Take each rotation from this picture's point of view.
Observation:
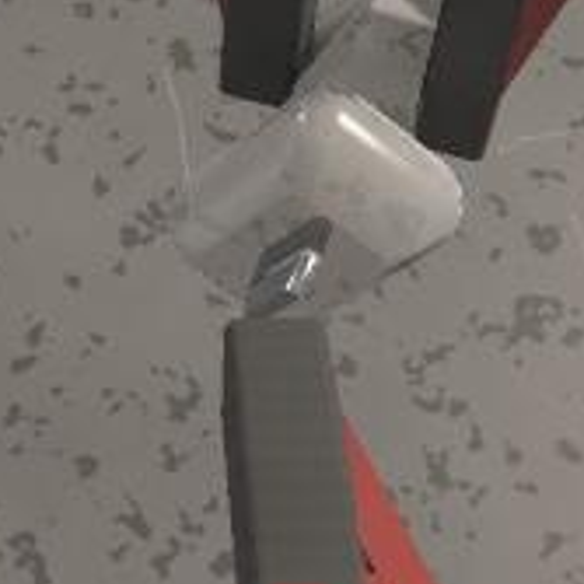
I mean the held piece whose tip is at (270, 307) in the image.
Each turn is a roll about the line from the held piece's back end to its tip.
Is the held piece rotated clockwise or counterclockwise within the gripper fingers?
Clockwise
